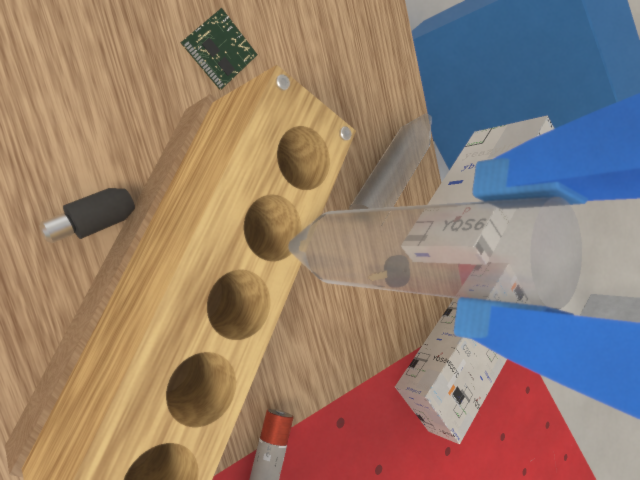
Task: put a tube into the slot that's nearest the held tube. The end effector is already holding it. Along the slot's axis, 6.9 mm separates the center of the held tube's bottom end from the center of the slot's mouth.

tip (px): (295, 246)
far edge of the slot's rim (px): (301, 227)
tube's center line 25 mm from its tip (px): (334, 247)
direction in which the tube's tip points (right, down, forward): [-0.63, 0.00, 0.78]
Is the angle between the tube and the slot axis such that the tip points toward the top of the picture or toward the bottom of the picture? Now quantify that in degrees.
1 degree up
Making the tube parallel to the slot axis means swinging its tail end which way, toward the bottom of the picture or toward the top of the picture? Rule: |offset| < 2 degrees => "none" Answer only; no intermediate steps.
none
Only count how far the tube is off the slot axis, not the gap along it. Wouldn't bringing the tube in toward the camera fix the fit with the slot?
Yes
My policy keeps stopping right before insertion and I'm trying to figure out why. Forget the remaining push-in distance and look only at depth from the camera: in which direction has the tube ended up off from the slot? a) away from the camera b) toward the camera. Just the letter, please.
a
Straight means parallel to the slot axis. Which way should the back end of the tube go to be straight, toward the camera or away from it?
Toward the camera, by 3°.
